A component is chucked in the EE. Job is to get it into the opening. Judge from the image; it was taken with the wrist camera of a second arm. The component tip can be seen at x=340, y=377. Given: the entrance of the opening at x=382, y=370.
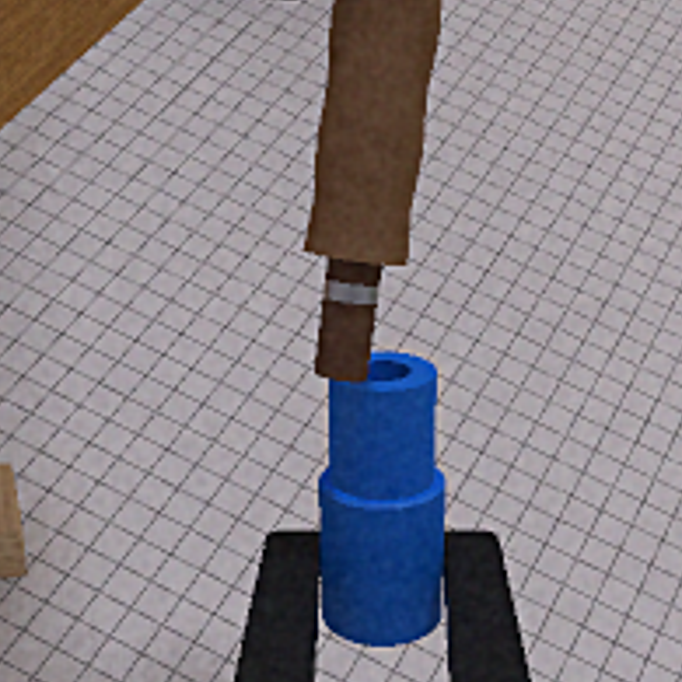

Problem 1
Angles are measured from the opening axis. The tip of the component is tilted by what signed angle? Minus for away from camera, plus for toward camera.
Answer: +13°
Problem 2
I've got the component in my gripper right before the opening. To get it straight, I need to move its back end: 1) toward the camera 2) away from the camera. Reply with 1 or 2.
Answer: 1
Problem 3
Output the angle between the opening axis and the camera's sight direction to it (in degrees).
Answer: 69°
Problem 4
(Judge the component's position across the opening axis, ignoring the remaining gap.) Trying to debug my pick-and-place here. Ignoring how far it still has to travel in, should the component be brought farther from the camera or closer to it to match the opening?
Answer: Farther
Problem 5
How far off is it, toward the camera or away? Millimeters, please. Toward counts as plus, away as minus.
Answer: +10.1 mm
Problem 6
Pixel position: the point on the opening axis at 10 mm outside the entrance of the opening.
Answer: x=382, y=293
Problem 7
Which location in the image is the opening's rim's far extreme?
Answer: x=381, y=360
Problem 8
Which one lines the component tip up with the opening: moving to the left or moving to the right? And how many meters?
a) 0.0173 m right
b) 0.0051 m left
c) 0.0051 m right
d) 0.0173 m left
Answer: c
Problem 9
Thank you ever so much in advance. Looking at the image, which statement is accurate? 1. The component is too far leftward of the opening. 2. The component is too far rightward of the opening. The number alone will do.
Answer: 1
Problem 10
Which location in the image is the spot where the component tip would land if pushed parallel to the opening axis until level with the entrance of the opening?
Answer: x=340, y=401
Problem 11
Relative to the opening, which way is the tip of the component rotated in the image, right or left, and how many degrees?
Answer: Left, 8 degrees
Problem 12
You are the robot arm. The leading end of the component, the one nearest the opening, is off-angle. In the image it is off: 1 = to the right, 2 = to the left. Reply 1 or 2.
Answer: 2
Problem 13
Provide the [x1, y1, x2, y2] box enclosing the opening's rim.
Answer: [353, 360, 410, 381]
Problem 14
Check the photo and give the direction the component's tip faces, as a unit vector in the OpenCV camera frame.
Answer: [-0.14, 0.95, 0.27]
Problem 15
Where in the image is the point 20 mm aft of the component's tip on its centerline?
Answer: x=362, y=202
